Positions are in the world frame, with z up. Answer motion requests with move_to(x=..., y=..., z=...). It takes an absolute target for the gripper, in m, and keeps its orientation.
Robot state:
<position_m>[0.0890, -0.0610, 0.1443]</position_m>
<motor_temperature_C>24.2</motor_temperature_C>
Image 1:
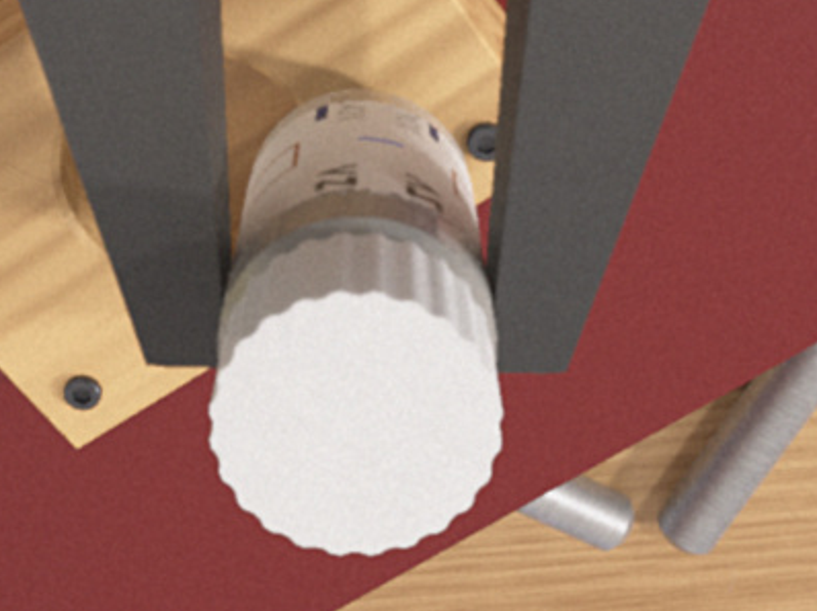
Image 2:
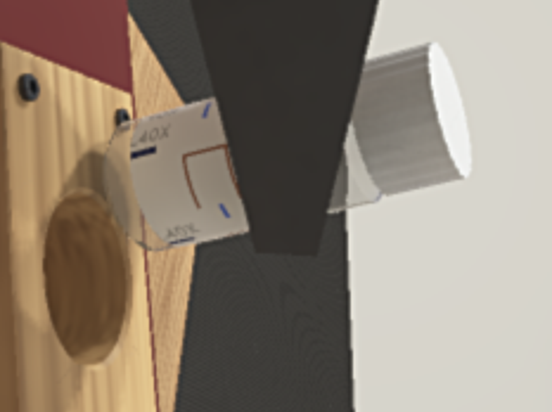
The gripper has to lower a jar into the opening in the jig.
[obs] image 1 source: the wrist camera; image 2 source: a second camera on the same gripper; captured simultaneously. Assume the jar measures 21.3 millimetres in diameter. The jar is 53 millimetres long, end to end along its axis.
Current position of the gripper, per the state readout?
[0.0890, -0.0610, 0.1443]
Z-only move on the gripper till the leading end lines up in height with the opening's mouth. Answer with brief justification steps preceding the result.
Now at [0.0890, -0.0610, 0.1443]
Move by [0.0000, 0.0000, -0.0034]
x: 0.0890 + 0.0000 = 0.0890
y: -0.0610 + 0.0000 = -0.0610
z: 0.1443 - 0.0034 = 0.1409
=> move_to(x=0.0890, y=-0.0610, z=0.1409)
